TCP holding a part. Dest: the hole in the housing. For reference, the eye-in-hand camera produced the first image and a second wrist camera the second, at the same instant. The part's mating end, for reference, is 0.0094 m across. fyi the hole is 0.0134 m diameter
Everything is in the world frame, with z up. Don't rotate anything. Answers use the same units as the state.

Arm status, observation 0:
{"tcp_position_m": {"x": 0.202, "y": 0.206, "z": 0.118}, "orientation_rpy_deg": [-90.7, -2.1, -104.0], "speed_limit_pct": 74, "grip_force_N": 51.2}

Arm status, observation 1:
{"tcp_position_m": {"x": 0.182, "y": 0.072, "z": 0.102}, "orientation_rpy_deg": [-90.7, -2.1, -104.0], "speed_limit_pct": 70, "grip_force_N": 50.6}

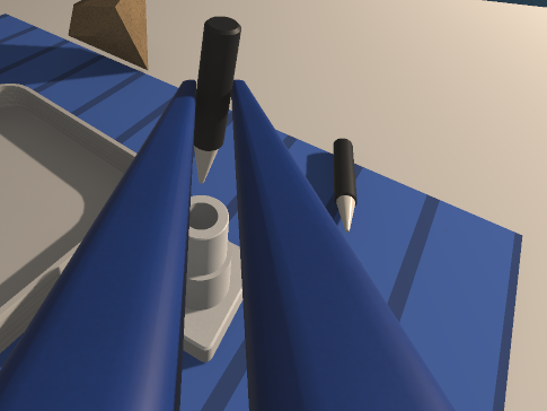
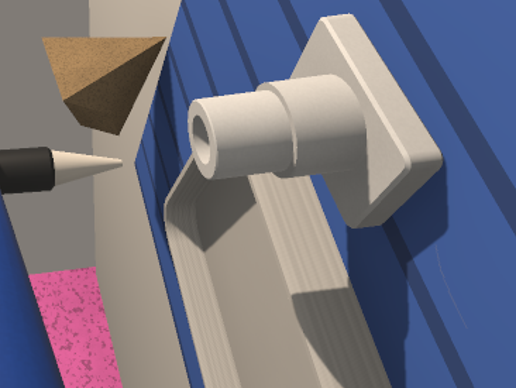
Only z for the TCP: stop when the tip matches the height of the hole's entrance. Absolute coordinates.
{"x": 0.182, "y": 0.072, "z": 0.079}
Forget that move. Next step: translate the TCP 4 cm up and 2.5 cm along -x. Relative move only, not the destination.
{"x": -0.025, "y": 0.000, "z": 0.040}
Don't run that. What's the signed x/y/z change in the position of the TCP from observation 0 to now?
{"x": -0.020, "y": -0.134, "z": -0.016}
